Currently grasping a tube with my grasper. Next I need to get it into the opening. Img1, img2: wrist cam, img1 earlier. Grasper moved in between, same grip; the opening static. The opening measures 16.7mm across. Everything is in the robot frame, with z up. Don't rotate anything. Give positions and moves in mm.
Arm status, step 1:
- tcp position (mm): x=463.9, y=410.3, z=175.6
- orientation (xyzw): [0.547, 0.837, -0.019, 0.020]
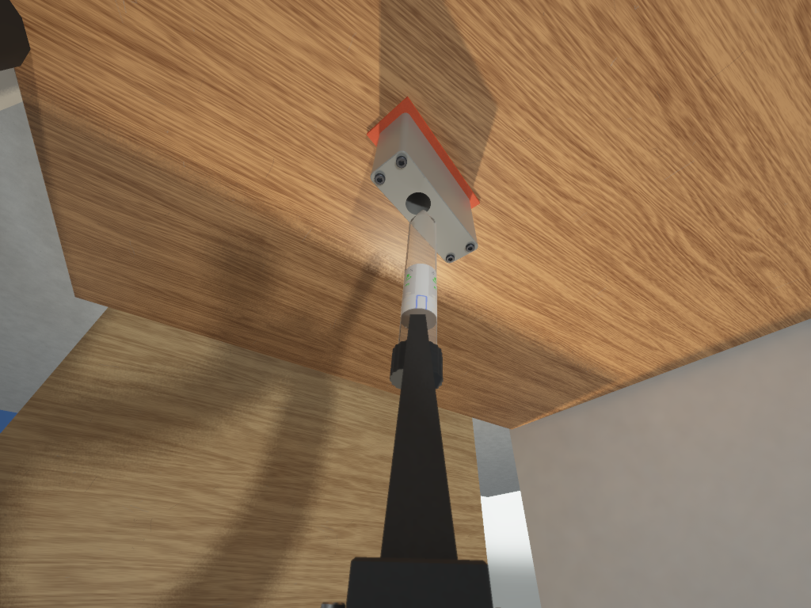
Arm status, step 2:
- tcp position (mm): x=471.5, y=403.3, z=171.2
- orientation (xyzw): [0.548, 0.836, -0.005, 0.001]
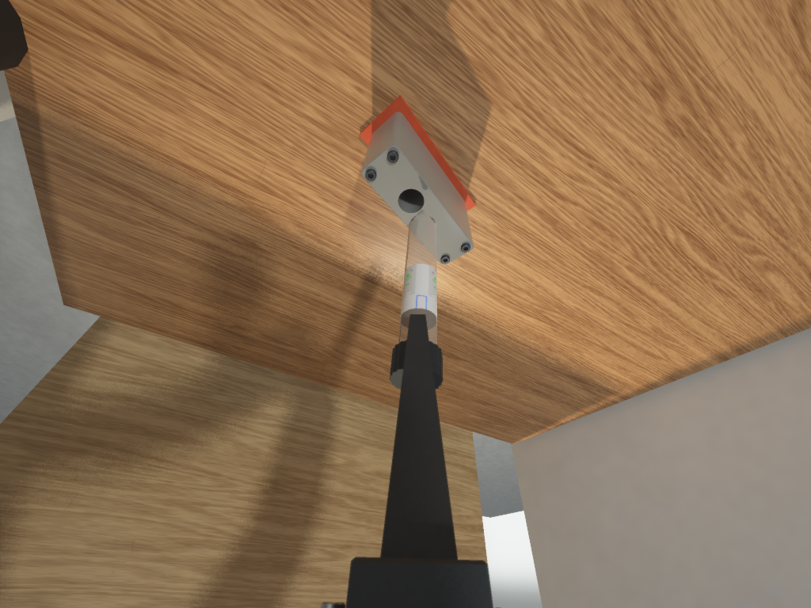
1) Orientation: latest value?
[0.548, 0.836, -0.005, 0.001]
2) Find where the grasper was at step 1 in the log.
x=463.9, y=410.3, z=175.6
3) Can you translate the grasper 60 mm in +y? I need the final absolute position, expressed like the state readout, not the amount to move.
x=471.5, y=463.3, z=171.2
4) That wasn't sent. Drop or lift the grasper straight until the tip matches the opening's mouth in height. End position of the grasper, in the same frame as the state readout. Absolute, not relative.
x=471.5, y=403.3, z=160.7
